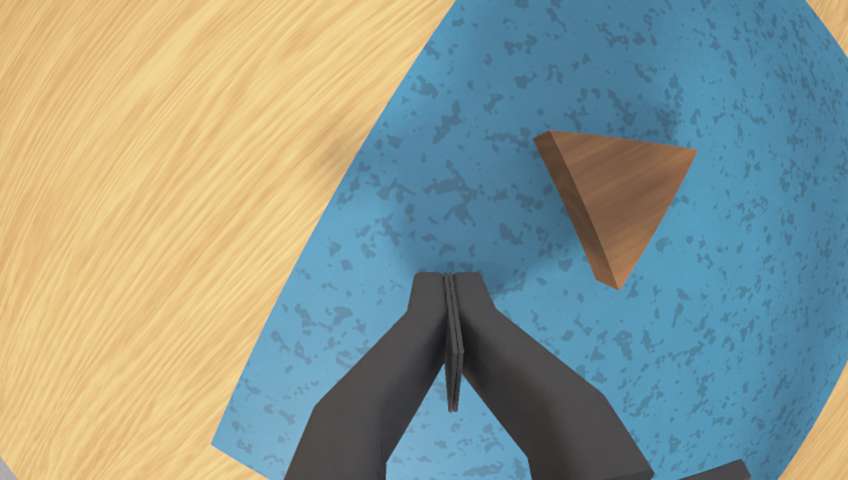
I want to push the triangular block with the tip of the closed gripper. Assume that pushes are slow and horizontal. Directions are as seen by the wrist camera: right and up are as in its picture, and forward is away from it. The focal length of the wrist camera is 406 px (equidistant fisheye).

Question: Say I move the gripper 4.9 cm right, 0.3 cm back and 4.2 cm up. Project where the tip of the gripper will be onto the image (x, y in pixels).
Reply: (596, 169)

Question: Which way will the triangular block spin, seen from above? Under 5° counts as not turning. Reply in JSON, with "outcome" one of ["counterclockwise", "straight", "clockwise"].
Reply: {"outcome": "clockwise"}
